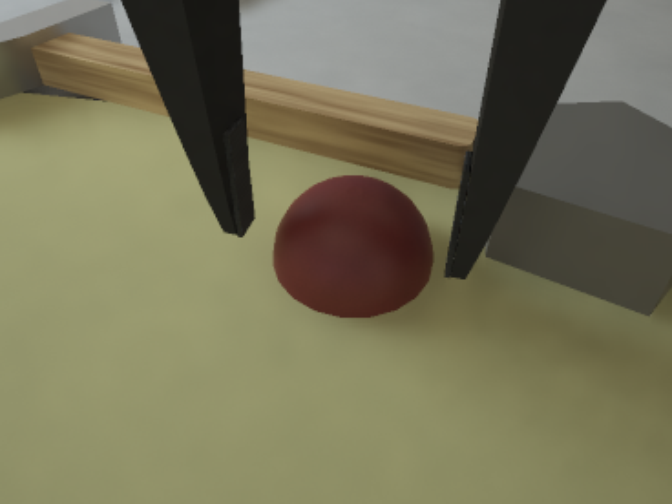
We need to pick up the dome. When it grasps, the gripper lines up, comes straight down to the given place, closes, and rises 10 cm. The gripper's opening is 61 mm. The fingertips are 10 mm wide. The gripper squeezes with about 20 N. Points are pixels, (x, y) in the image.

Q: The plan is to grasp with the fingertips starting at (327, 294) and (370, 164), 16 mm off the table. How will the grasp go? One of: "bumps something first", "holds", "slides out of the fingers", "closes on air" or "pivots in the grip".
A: slides out of the fingers
